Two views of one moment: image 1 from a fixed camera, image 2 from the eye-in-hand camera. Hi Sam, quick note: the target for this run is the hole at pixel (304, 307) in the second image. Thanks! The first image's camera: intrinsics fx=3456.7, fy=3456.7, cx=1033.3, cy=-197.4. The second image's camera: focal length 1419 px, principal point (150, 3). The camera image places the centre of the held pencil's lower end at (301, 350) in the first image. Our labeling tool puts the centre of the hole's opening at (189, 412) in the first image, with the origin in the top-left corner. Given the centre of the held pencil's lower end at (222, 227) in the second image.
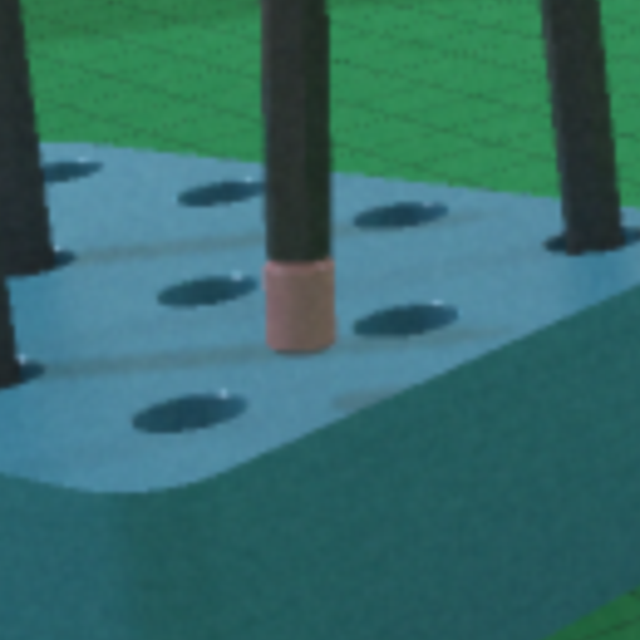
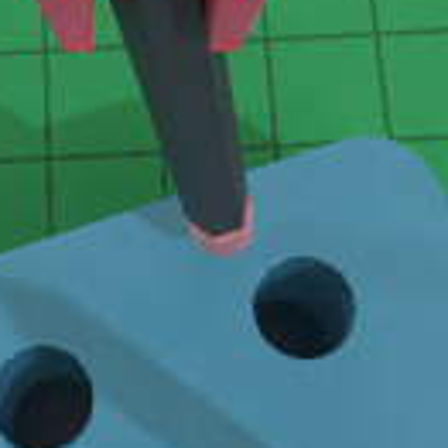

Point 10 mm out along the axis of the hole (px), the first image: (178, 325)
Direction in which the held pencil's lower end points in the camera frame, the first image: [0.00, 0.99, 0.10]
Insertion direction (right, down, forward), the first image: [0.08, 0.98, 0.16]
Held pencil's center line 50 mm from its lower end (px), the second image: (191, 103)
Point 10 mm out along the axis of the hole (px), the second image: (313, 292)
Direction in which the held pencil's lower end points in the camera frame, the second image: [0.10, 0.36, 0.93]
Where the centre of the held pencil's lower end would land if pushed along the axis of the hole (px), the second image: (220, 238)
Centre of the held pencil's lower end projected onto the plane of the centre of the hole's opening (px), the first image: (308, 404)

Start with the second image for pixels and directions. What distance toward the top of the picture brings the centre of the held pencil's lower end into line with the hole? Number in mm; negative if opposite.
-9

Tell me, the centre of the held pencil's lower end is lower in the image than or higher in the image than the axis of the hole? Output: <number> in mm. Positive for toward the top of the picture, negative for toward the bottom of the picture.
9

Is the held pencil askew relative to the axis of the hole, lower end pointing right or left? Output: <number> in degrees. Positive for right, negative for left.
5.9

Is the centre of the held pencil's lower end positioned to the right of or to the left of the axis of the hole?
Left

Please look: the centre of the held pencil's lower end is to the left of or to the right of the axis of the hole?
Left

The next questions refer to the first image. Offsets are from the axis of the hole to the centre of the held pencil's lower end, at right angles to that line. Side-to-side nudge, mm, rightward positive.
-13 mm

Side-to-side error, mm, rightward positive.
13 mm
